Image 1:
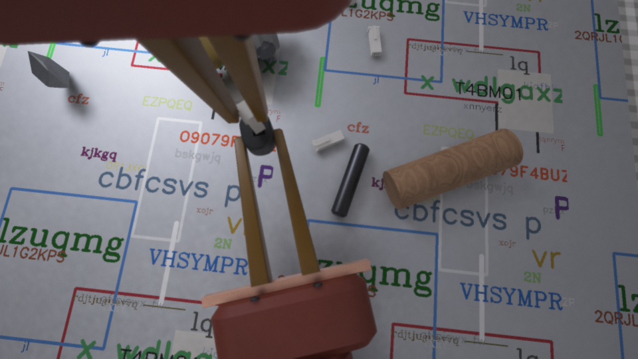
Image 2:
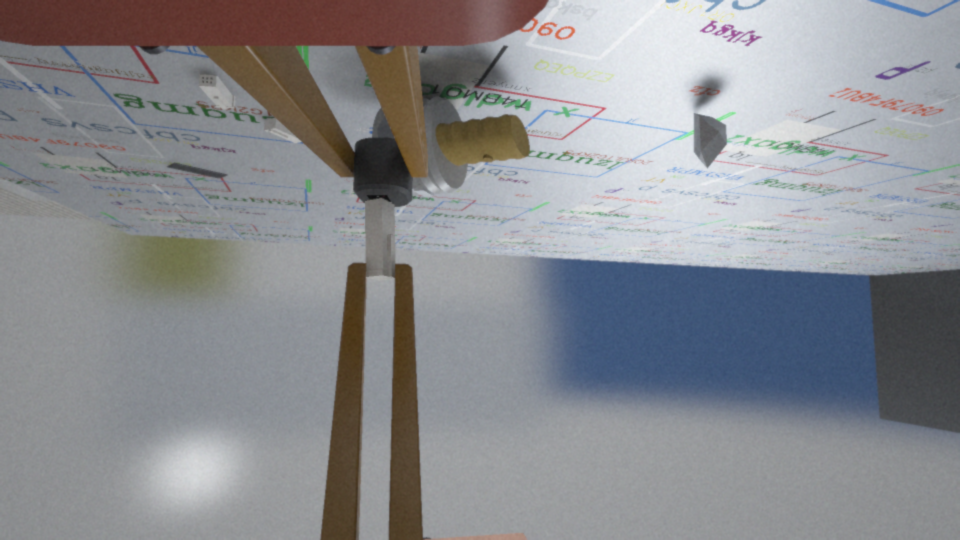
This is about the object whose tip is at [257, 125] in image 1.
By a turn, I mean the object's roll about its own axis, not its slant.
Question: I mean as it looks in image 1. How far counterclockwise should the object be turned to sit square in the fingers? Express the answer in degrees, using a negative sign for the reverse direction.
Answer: -29
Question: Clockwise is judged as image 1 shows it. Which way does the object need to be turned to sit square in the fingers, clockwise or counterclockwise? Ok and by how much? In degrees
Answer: Clockwise, 29°
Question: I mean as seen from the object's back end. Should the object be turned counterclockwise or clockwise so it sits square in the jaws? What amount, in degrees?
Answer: Clockwise, 29°
